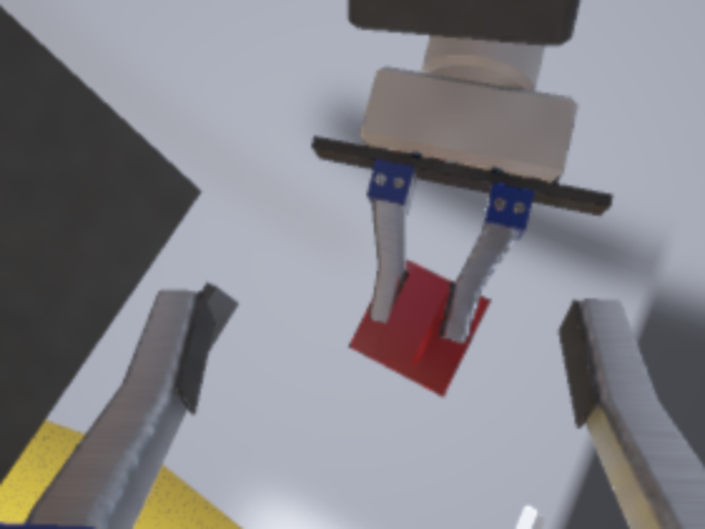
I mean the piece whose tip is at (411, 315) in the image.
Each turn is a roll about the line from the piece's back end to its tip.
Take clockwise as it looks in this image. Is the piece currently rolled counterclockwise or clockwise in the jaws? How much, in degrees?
12.8 degrees clockwise

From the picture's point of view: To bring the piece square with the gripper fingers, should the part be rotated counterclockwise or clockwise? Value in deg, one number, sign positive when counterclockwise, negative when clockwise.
12.8

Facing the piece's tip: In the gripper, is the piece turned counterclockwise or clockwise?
Clockwise
